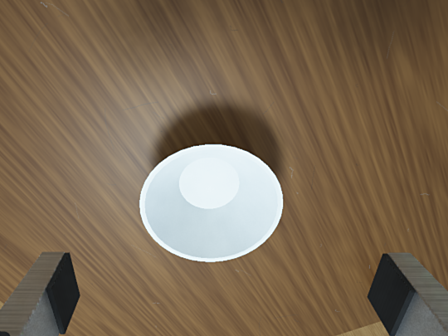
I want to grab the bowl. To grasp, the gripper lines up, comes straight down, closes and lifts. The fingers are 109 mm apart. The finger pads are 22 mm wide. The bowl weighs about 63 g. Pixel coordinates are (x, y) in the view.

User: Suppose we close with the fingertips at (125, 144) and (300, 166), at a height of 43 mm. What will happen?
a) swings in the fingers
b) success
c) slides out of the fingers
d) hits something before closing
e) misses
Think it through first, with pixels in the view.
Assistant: Way in: clear.
Between the pads: nothing. They close 6 mm short of it.
Answer: e
